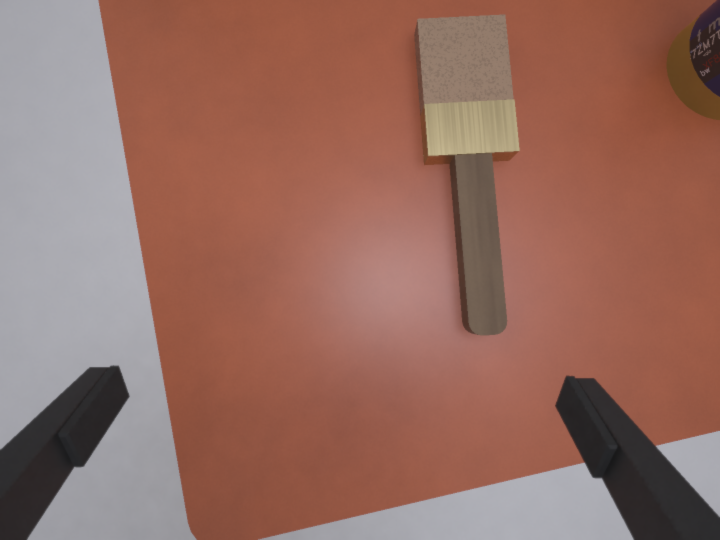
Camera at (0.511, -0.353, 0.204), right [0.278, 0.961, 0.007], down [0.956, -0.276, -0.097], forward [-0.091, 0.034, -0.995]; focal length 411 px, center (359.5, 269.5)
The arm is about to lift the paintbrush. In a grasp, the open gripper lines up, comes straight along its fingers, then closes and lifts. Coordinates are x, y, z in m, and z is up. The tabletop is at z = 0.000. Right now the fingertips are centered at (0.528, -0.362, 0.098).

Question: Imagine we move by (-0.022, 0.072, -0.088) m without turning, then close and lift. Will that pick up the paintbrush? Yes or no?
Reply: Yes

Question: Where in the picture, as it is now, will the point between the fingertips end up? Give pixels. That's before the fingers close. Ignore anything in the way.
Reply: (483, 263)

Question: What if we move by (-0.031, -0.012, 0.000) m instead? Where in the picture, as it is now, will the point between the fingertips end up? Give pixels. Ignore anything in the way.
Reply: (265, 280)

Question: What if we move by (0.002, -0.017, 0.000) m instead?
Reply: (279, 411)

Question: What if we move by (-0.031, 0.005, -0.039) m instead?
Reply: (335, 273)

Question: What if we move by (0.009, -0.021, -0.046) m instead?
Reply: (298, 404)

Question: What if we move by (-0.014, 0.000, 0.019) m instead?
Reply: (321, 336)

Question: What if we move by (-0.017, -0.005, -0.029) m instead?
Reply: (316, 322)

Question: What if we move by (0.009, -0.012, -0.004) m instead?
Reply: (307, 430)
